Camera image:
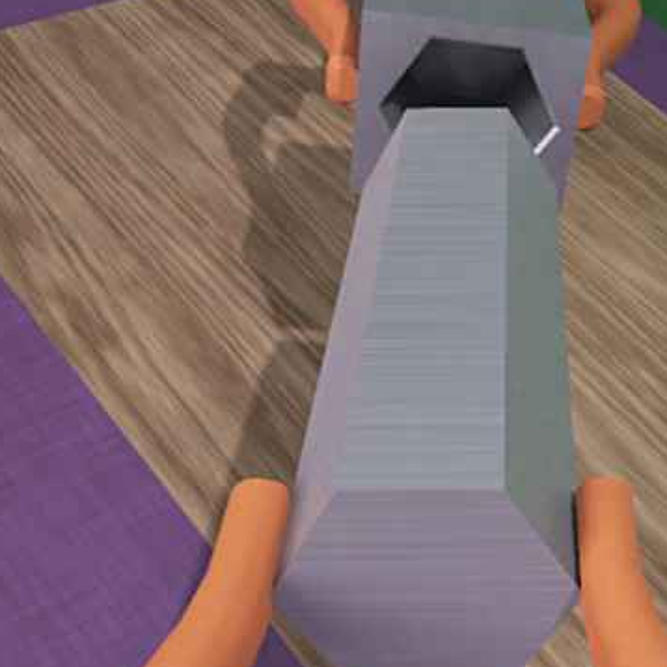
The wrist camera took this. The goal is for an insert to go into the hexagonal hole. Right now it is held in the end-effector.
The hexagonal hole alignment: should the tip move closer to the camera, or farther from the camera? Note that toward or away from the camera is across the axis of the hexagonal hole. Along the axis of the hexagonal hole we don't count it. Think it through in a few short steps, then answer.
Tip at (460, 187), hexagonal hole at (467, 118)
Gap along the axis ≈ 30.5 mm
Pushed straight in, it lands at (459, 125)
Its miss has a component of 7.2 px farther from the camera
Scale that way ≈ 3.95 px/mm
Offset = 7.2 / 3.95 = 1.8 mm
=> Closer
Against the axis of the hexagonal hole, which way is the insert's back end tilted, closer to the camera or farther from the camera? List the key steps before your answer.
If it were straight, the insert would be seen about 28° from end-on
It's seen about 26° from end-on
Its back end leans 28 - 26 = 2° closer to the camera, so its tip points farther from the camera
=> Closer
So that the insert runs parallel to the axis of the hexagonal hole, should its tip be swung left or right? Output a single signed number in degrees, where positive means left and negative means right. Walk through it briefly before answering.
Tip at (460, 187)
50 mm back along its center line: (449, 309)
If it were straight, that would be at (461, 318)
The difference has a component of 11.0 px left
At about 5.57 px/mm, that's 11.0 / 5.57 = 2.0 mm
Its back end leans asin(2.0 / 50) = 2° that way, so its tip points right
=> 2
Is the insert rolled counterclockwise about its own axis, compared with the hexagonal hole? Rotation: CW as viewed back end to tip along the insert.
Yes
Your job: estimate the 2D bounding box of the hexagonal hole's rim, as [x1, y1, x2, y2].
[382, 40, 550, 189]
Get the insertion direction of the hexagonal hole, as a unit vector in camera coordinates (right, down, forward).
[-0.05, -0.58, 0.81]
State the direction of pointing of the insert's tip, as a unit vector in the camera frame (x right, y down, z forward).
[-0.01, -0.55, 0.83]
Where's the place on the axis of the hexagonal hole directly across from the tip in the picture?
(468, 179)
